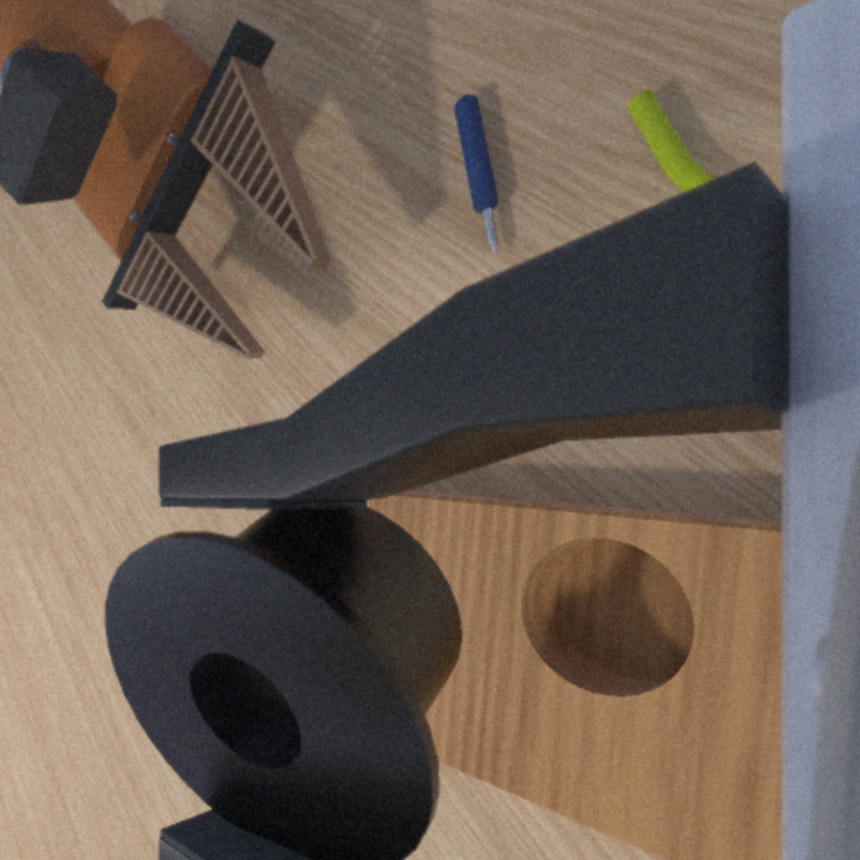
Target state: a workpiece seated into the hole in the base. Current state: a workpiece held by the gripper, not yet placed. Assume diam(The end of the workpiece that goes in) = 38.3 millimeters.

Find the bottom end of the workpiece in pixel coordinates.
[342, 602]
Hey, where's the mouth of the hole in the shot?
[599, 616]
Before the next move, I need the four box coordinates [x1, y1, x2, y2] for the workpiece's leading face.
[246, 495, 462, 702]
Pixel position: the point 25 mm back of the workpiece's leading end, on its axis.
[256, 696]
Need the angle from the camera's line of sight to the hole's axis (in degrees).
22°
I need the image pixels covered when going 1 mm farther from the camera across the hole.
4.2
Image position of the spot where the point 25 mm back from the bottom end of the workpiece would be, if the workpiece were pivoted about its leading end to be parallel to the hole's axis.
[226, 621]
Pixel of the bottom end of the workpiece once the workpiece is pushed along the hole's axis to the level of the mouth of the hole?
[587, 562]
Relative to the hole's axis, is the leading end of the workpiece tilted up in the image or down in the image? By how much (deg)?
Up, 25°
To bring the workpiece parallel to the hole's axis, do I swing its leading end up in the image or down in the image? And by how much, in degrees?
Down, 25°
